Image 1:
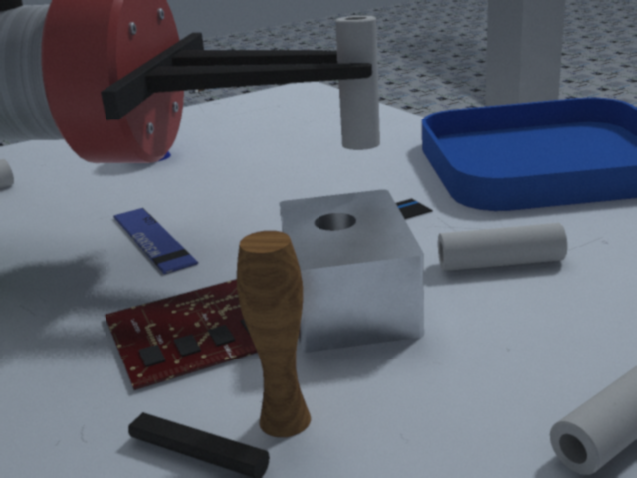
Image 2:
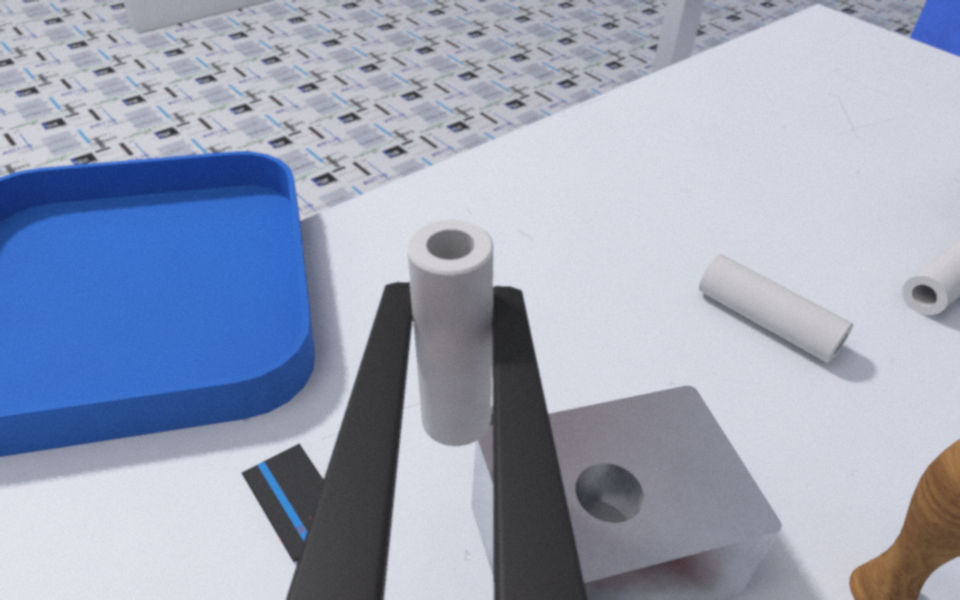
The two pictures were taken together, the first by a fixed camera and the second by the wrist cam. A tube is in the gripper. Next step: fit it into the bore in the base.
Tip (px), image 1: x=361, y=144
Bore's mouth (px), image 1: x=335, y=221
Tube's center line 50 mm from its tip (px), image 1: x=356, y=30
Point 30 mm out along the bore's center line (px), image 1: x=330, y=152
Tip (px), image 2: x=456, y=417
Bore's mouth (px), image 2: x=609, y=492
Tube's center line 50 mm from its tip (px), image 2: x=451, y=262
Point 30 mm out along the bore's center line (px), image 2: x=630, y=420
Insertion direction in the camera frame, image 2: [-0.05, 0.73, 0.68]
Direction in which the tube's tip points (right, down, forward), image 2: [0.00, 0.73, 0.68]
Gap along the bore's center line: 19 mm
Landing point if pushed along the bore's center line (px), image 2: x=454, y=463
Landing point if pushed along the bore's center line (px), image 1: x=363, y=184
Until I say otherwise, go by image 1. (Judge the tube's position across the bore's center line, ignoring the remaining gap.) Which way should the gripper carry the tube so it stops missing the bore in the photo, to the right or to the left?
It should carry it to the left.
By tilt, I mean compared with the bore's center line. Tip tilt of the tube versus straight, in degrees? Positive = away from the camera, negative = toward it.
-2.6°
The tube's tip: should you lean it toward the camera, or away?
away
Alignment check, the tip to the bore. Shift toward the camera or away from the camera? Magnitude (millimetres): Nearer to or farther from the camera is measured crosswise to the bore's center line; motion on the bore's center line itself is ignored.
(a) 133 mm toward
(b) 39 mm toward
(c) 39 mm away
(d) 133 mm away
b
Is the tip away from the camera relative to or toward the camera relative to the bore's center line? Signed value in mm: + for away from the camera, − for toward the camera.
39
